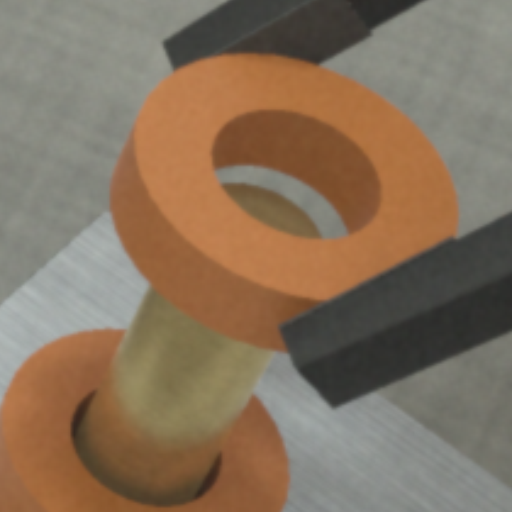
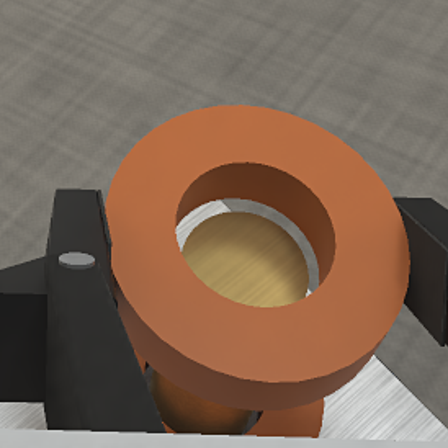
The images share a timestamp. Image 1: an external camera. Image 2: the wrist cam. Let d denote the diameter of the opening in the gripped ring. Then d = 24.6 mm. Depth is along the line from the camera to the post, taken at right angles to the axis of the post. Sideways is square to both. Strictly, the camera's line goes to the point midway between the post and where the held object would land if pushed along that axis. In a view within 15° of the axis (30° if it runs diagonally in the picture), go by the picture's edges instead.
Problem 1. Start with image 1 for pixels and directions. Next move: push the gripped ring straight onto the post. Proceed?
Yes. It's lined up and straight, so push it straight on.
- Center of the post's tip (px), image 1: (254,237)
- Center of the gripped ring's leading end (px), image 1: (267,229)
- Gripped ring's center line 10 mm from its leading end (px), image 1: (291,182)
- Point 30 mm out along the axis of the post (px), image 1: (329,93)
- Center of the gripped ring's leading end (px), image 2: (242,265)
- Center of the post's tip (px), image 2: (244,268)
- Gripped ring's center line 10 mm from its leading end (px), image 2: (252,237)
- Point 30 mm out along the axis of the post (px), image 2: (276,176)
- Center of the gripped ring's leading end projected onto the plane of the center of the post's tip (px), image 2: (240,272)
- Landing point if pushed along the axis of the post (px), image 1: (260,240)
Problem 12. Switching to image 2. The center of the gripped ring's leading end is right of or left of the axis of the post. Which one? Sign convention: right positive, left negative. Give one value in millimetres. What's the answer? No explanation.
-0.4
